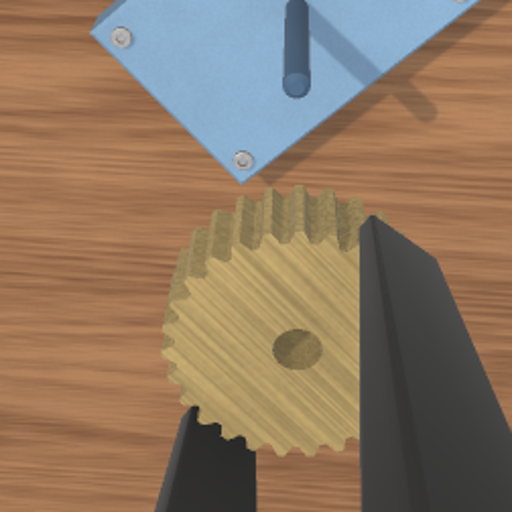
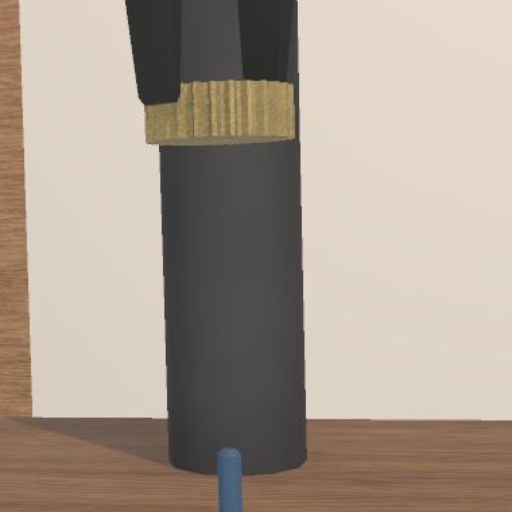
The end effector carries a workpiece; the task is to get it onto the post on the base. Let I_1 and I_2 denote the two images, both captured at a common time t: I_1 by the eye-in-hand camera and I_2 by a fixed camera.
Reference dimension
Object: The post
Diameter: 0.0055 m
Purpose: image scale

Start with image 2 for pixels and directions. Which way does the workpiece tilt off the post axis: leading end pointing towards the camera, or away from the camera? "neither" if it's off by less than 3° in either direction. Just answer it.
neither
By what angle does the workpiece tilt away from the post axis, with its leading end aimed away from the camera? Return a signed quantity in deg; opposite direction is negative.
0
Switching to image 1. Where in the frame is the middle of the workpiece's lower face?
(297, 296)
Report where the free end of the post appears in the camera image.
(296, 88)
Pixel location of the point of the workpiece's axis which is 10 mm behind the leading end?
(297, 341)
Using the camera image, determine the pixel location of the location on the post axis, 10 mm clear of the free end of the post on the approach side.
(296, 109)
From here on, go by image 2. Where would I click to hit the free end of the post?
(229, 449)
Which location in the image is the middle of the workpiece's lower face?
(219, 140)
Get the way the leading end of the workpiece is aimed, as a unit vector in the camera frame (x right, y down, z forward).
[0.03, 1.00, 0.04]
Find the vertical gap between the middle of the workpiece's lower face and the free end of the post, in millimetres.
71.5 mm
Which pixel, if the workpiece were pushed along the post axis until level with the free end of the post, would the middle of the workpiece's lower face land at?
(227, 449)
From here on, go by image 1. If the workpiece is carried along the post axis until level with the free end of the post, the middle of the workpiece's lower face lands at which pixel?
(297, 87)
